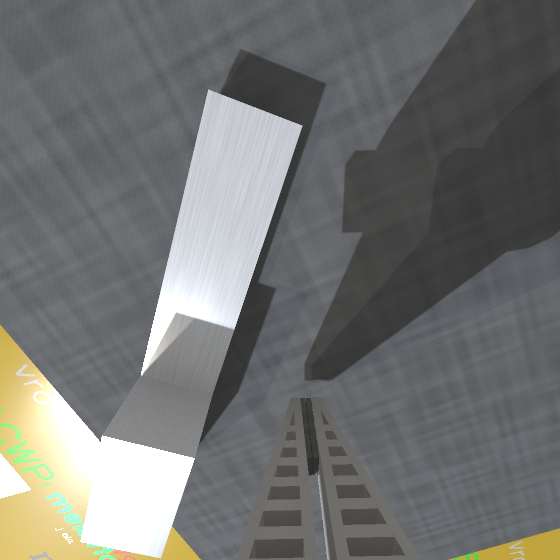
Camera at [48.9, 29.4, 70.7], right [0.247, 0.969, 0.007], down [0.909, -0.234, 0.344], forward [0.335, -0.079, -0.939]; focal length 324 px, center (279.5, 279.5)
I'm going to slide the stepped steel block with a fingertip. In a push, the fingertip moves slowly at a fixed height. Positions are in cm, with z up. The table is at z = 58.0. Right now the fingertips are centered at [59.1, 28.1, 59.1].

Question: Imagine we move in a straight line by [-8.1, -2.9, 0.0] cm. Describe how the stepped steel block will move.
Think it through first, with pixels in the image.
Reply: The push goes from [305, 406] to [178, 251].
In the image, it goes mostly up.
The center of mass is at [178, 378]. Projected to the push's height, it's at [182, 369].
The push's line passes right of the center of mass.
Pushing up, right of the center of mass, turns it counterclockwise.
Answer: It slides, and turns counterclockwise by about 25° (seen from above).
